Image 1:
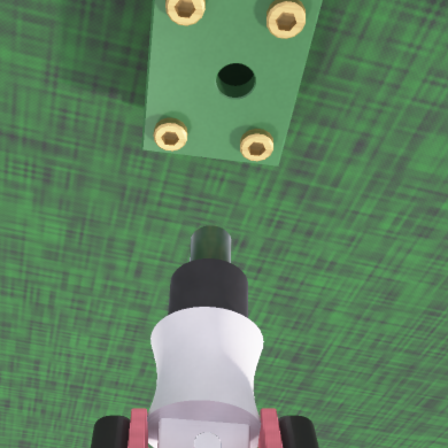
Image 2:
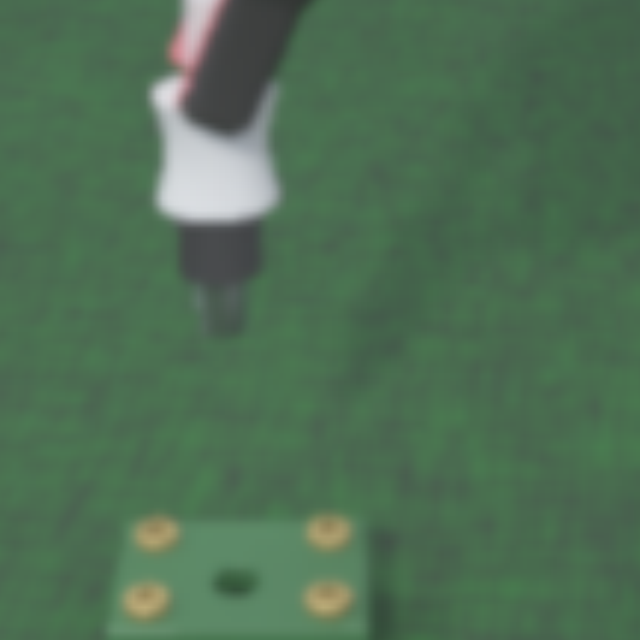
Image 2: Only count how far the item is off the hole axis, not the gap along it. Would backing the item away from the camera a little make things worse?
Yes
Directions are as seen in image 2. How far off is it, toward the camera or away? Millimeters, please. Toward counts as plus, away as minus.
-3 mm
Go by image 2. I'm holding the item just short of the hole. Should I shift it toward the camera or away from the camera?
I should shift it toward the camera.
